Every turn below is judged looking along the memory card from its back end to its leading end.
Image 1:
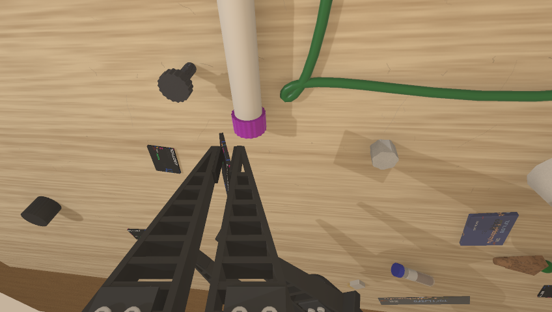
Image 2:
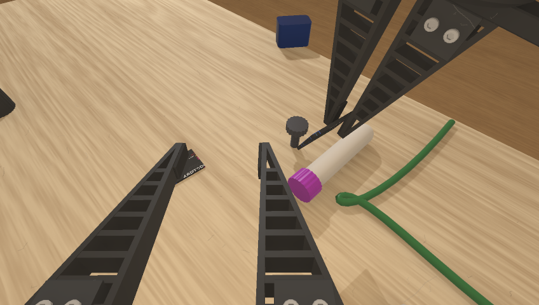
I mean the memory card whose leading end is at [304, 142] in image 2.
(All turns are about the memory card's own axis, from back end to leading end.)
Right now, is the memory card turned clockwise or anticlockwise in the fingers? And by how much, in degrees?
Anticlockwise, 18 degrees
